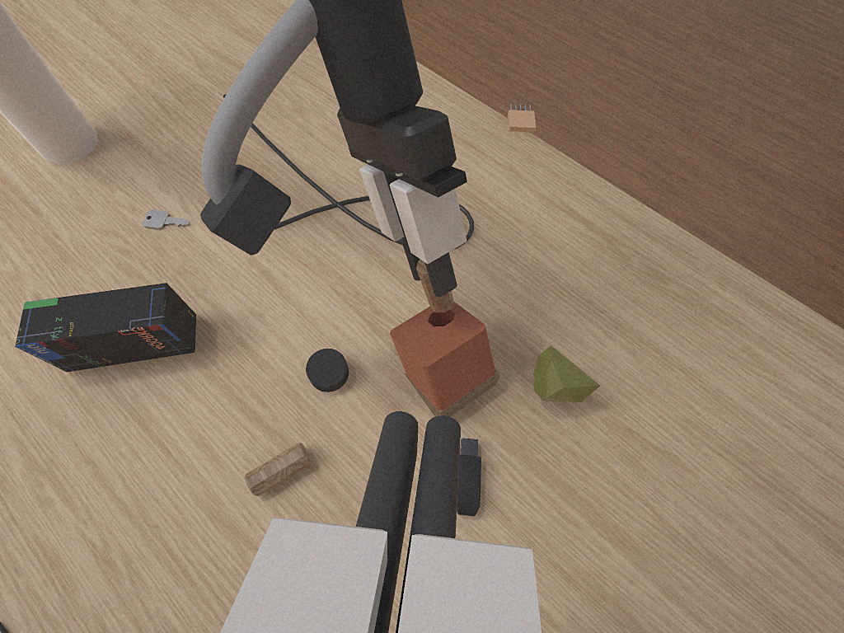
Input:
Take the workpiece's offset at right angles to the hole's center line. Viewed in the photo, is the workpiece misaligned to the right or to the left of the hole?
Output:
Right
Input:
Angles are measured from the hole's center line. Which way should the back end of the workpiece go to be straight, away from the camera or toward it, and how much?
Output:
Away from the camera, 11 degrees.
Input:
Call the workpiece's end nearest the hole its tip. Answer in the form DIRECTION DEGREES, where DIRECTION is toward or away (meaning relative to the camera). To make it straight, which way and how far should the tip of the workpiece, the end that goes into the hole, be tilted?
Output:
toward 11
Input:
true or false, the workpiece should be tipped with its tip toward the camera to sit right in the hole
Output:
true
